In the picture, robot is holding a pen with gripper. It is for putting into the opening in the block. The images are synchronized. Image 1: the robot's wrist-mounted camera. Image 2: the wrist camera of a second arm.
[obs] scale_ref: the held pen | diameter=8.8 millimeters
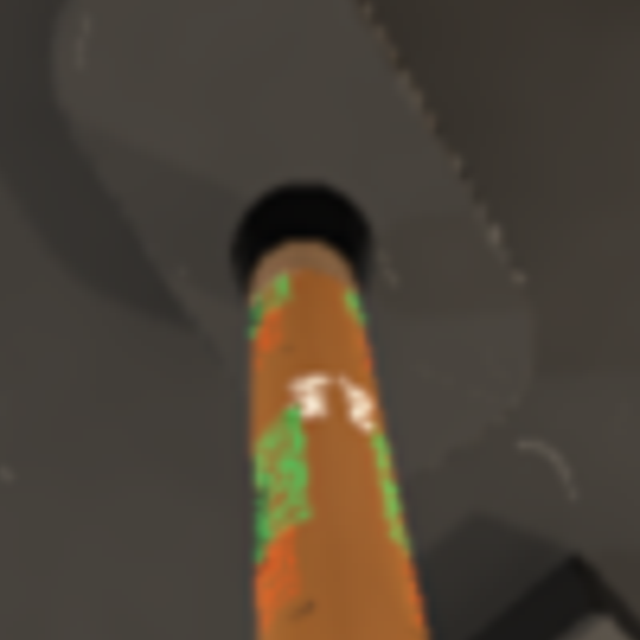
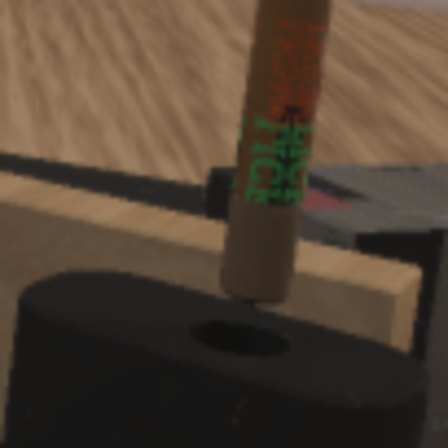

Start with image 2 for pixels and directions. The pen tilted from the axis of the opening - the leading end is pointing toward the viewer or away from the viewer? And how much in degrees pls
0°
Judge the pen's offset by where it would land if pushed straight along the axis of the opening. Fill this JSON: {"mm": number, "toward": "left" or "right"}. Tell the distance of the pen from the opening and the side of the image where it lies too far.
{"mm": 1, "toward": "right"}
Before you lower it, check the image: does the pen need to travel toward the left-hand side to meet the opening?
Yes
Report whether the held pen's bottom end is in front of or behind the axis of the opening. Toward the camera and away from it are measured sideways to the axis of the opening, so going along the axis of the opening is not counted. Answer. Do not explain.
In front
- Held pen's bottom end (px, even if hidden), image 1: (302, 292)
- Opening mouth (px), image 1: (303, 255)
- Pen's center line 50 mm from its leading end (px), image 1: (319, 444)
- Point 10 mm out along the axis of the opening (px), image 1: (306, 278)
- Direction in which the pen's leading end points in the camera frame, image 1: [0.02, -0.45, 0.89]
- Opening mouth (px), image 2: (239, 338)
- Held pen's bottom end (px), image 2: (253, 296)
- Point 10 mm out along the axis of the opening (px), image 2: (250, 261)
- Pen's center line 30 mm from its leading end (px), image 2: (287, 57)
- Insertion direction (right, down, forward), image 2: [-0.11, 0.98, 0.14]
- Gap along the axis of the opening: 6 mm
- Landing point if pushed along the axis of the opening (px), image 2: (246, 344)
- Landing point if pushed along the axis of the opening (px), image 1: (300, 278)
